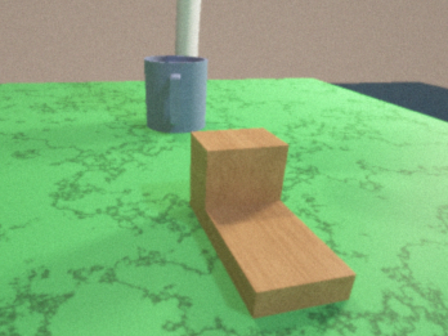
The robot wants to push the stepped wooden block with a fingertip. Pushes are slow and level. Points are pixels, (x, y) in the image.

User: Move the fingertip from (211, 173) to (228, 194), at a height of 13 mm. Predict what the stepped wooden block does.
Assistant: It slides along with almost no turn.

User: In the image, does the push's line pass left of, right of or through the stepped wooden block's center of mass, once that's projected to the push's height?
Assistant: Through it

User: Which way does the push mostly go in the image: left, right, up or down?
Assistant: down
